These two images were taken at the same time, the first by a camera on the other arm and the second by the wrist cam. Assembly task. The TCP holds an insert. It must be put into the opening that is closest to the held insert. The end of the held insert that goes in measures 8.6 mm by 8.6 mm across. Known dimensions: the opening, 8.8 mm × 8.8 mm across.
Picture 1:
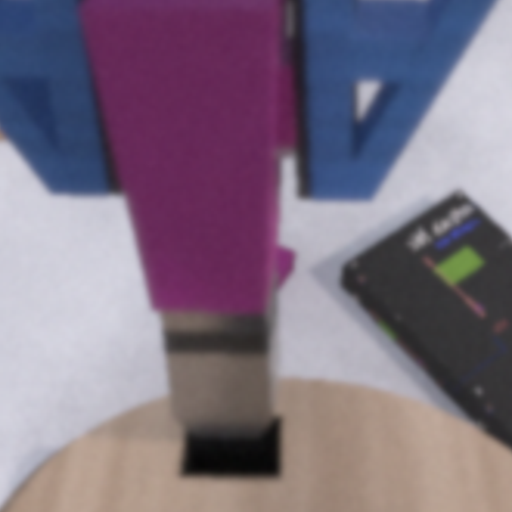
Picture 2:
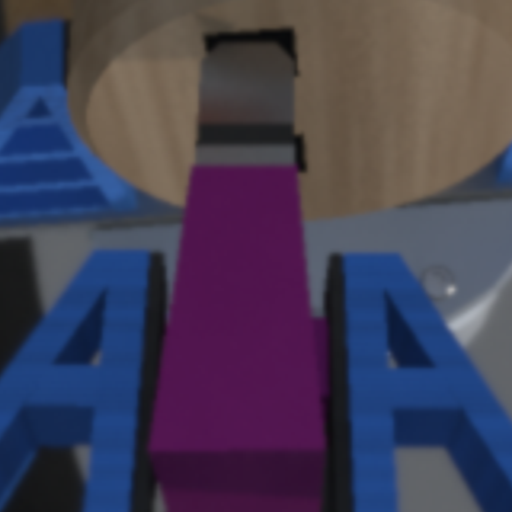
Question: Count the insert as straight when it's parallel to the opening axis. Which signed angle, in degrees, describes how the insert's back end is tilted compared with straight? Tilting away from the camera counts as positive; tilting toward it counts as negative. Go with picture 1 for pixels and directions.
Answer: +2°
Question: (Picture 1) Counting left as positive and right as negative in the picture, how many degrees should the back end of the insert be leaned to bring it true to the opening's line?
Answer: -3°
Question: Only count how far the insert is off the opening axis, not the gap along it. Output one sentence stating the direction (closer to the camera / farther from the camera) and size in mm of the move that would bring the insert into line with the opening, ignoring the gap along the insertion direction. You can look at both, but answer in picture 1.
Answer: Move it 1.8 mm closer to the camera.
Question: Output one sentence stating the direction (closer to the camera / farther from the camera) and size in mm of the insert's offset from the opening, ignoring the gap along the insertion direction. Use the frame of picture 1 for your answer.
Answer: The insert is 1.8 mm farther from the camera.
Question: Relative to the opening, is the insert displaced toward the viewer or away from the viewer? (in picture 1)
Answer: Away from the viewer
